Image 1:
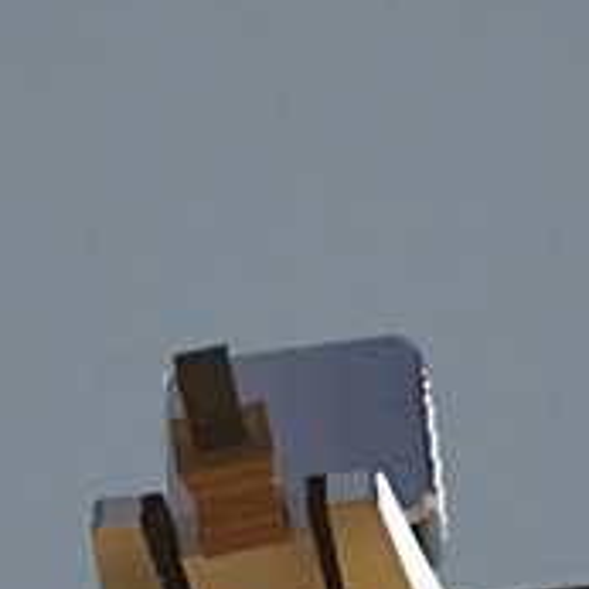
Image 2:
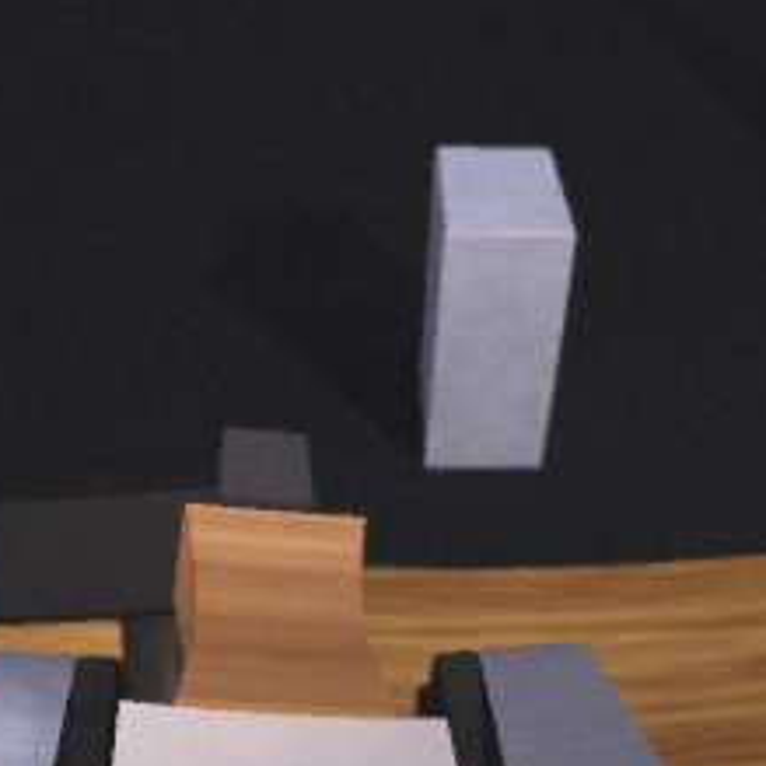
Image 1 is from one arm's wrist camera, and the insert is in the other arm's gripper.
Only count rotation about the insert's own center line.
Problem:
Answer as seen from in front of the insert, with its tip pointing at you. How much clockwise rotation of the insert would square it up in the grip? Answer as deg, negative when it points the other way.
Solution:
8
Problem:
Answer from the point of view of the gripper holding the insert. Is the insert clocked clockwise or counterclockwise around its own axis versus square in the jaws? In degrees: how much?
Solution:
clockwise, 8°
